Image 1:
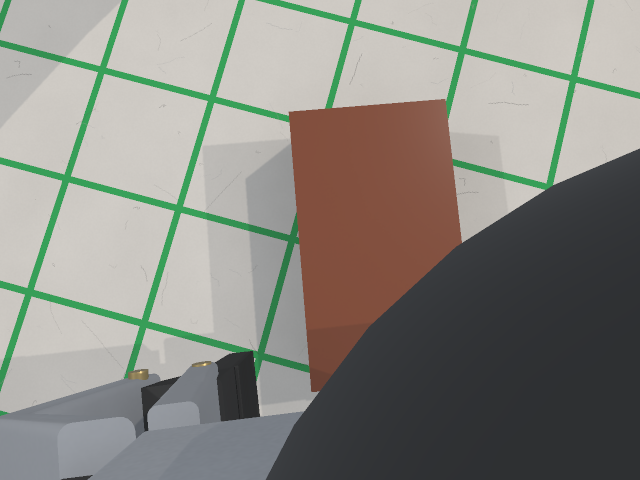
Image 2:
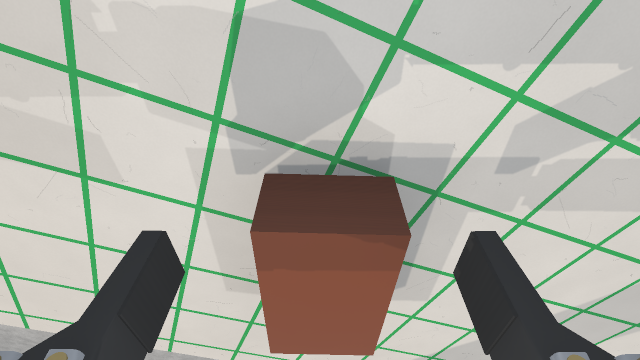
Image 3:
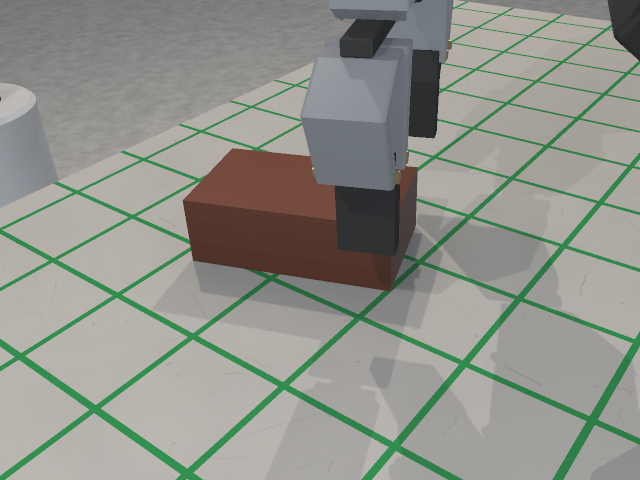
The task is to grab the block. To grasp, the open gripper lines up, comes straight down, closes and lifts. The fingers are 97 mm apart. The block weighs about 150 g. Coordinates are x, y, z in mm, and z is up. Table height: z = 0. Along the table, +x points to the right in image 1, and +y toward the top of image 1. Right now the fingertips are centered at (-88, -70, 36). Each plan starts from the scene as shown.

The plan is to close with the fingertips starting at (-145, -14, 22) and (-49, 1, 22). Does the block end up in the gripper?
Yes

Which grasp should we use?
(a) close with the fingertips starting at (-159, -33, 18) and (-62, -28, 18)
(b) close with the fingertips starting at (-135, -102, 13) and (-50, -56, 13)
(a)

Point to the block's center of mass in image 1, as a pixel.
(374, 245)
